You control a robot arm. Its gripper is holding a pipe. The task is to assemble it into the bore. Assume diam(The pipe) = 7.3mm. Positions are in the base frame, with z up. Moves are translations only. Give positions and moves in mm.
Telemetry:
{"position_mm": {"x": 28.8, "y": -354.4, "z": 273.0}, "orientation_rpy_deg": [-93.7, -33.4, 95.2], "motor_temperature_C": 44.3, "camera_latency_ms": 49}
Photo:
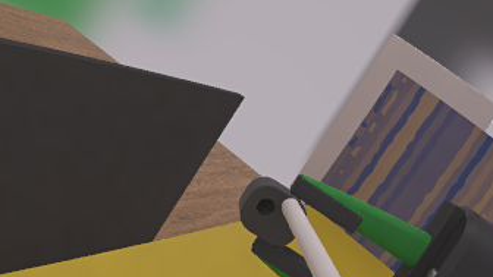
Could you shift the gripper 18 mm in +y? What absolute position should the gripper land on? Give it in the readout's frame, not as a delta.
{"x": 28.8, "y": -336.4, "z": 273.0}
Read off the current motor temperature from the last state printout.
44.3 C
